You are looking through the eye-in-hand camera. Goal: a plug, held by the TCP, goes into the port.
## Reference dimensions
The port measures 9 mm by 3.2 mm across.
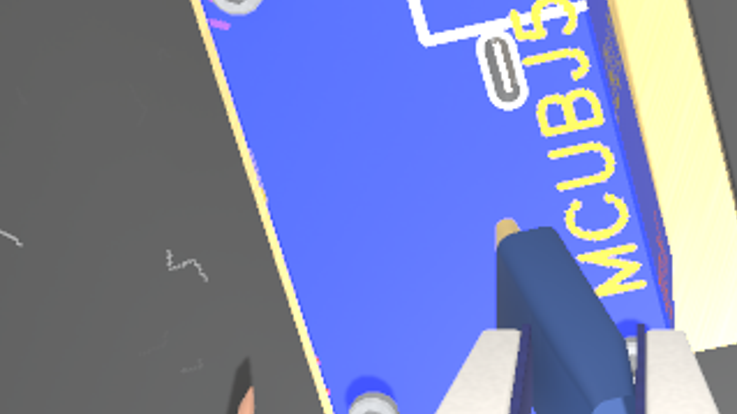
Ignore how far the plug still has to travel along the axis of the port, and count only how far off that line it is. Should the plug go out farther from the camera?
No
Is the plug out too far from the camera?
Yes
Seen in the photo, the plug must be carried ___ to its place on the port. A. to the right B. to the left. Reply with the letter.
B
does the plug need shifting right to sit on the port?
no
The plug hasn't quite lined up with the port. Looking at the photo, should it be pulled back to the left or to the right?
It should be pulled back to the left.
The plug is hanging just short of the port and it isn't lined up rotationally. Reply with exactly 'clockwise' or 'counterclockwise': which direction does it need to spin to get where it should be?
counterclockwise
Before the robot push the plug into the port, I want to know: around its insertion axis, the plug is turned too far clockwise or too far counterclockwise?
Too far clockwise
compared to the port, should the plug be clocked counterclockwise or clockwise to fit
counterclockwise
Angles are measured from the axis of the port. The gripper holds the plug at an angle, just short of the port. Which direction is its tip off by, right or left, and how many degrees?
Left, 25 degrees
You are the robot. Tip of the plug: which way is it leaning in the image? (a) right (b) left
b
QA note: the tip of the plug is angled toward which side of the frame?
Left
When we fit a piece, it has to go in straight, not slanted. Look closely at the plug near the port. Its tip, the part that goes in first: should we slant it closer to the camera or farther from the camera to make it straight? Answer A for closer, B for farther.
B
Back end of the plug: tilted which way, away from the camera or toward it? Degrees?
Away from the camera, 6°
